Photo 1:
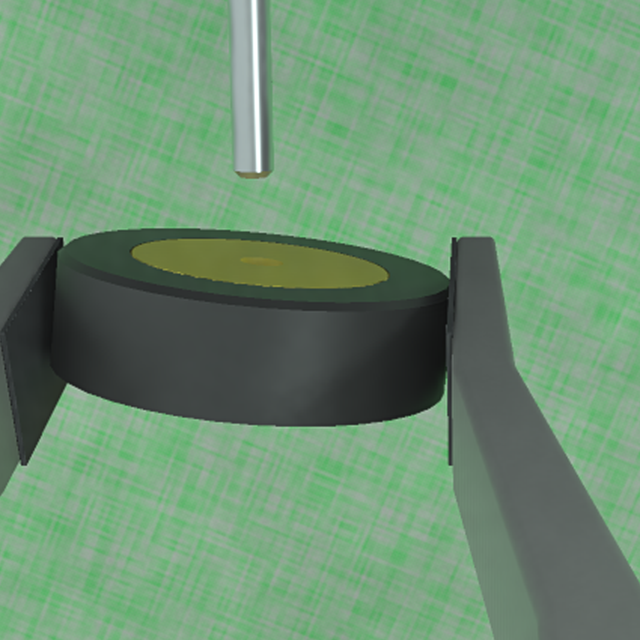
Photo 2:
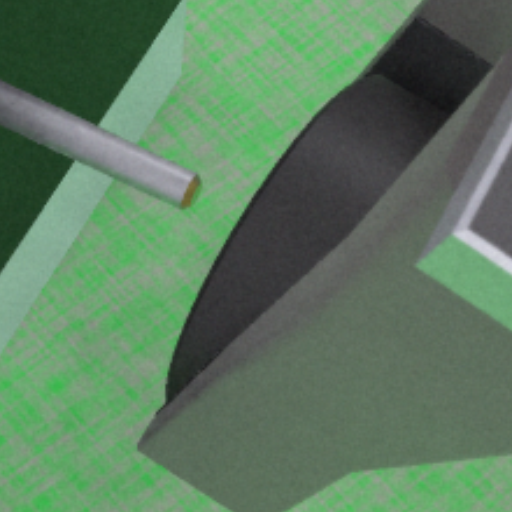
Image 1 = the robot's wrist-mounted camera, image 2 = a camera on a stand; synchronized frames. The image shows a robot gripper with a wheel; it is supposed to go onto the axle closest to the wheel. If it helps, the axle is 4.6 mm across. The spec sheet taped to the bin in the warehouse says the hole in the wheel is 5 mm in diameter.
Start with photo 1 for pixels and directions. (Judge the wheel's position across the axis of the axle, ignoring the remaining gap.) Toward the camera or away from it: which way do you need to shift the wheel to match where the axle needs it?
Toward

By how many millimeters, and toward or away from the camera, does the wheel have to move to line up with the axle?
3 mm toward the camera.

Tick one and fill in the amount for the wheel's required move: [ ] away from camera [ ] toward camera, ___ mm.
Toward camera, 3 mm

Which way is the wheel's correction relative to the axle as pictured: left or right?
Left

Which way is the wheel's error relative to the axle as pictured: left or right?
Right

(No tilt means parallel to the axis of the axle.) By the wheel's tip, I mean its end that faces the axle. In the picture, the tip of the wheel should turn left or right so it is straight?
left
